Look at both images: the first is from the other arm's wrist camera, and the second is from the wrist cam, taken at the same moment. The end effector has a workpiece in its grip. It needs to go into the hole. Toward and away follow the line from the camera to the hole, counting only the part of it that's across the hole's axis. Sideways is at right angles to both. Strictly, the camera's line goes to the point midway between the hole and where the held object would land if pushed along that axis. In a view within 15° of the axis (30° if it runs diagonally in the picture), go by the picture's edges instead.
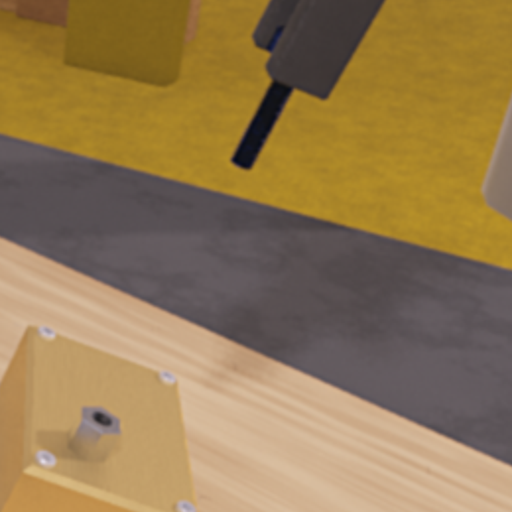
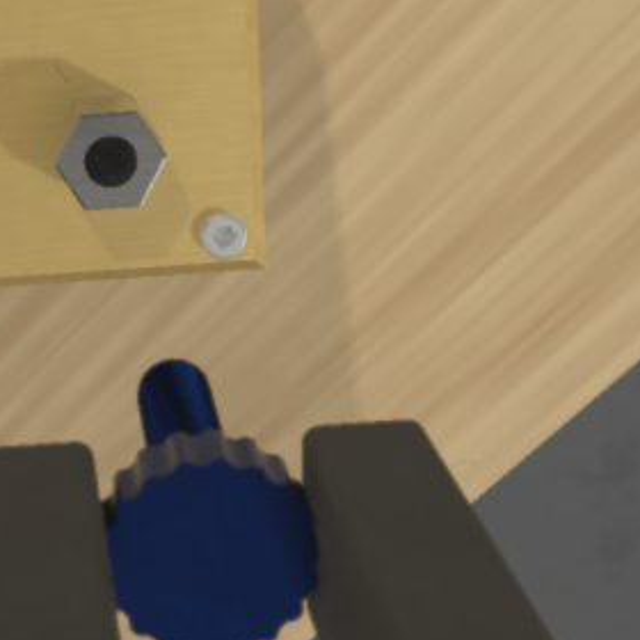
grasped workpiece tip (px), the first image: (240, 164)
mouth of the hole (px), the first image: (102, 419)
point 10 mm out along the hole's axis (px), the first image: (117, 390)
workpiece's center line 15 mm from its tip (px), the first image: (271, 105)
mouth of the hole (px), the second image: (110, 161)
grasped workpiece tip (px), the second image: (173, 391)
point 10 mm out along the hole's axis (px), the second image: (116, 181)
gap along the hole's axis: 78.4 mm
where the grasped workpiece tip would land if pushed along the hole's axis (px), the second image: (111, 169)
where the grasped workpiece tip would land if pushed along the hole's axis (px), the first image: (98, 417)
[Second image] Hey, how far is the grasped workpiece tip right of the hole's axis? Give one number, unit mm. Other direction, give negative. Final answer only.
0.1
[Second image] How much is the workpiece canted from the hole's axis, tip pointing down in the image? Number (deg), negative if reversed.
-1
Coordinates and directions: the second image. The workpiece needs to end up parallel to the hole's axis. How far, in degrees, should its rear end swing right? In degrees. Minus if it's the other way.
1
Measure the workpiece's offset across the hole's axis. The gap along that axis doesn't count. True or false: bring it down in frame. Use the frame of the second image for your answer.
False
